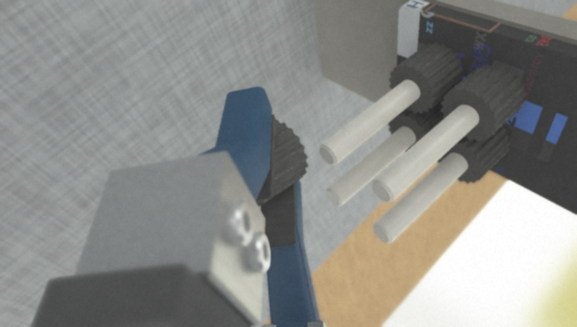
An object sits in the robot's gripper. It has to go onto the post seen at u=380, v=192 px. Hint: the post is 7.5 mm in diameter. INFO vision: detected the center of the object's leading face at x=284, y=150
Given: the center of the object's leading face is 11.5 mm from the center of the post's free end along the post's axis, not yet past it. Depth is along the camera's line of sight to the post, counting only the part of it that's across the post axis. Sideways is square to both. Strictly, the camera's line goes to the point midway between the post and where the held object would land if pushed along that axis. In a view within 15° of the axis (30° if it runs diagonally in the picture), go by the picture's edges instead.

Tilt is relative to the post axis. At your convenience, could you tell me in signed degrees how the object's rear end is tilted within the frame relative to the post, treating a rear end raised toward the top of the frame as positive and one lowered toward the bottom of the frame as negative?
+3°
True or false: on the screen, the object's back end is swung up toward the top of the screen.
True
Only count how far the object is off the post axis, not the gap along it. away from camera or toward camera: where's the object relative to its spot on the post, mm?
away from camera, 6 mm
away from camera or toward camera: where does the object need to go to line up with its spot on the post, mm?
toward camera, 6 mm
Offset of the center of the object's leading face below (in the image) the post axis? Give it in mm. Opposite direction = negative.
-25
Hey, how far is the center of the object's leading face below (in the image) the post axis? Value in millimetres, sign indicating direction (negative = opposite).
-25
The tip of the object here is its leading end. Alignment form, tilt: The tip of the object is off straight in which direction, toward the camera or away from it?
The tip is off straight by 12° away from the camera.
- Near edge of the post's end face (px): x=386, y=190
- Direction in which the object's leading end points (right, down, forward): [0.71, -0.45, 0.54]
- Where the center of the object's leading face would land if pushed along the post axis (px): x=314, y=127
